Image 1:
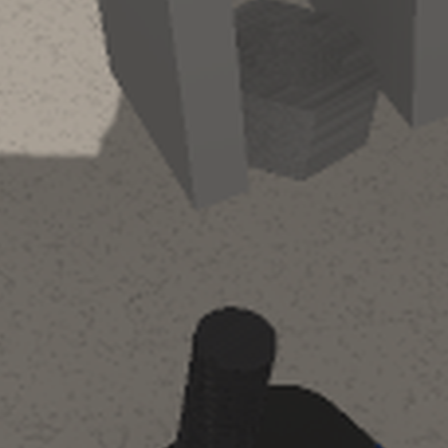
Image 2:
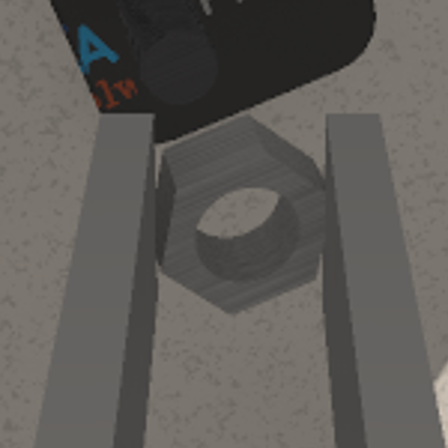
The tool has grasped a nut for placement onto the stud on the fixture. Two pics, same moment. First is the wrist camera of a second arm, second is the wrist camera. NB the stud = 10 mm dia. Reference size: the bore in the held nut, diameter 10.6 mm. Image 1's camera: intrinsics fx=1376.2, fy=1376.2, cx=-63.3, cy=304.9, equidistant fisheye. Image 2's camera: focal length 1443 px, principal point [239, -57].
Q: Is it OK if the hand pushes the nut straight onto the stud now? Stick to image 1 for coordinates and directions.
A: Yes. It's lined up and straight, so push it straight on.
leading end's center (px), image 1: [275, 120]
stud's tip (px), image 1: [236, 336]
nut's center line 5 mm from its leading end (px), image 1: [282, 80]
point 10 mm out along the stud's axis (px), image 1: [248, 274]
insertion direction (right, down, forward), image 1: [0.03, 0.68, 0.73]
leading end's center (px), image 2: [230, 192]
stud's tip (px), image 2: [180, 70]
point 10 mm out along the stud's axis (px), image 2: [194, 105]
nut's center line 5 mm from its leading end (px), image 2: [240, 217]
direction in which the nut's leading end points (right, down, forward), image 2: [-0.20, -0.34, 0.92]
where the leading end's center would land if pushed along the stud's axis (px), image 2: [180, 68]
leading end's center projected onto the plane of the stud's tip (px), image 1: [236, 334]
